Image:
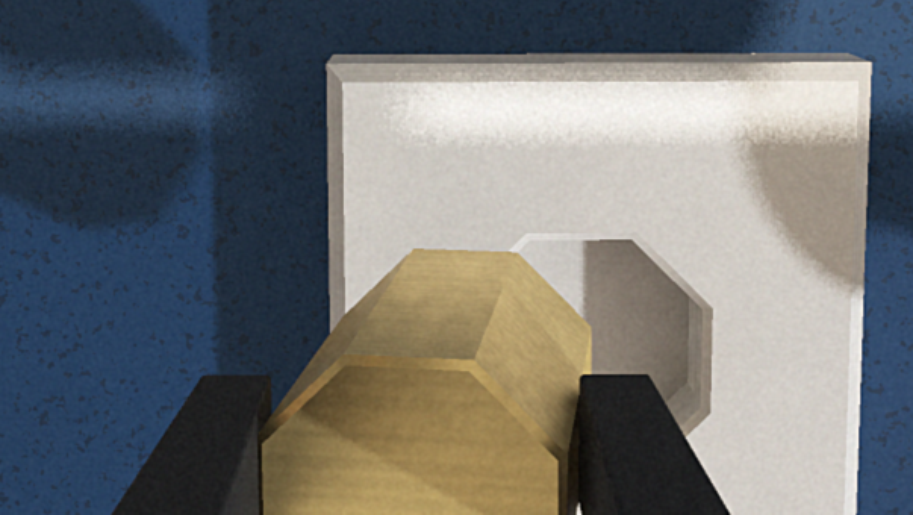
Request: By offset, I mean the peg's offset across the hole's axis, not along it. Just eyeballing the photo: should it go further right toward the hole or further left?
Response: It should go further right.

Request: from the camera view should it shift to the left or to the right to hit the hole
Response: to the right

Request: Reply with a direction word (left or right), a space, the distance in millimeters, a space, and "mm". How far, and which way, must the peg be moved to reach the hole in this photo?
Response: right 12.3 mm

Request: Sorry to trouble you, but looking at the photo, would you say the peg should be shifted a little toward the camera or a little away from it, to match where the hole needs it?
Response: away

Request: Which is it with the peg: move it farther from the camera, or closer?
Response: Move it farther from the camera, 6.9 mm.

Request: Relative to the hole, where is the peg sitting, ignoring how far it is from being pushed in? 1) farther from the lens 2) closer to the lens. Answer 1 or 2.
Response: 2

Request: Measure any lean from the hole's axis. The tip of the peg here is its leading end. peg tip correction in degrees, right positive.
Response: -9
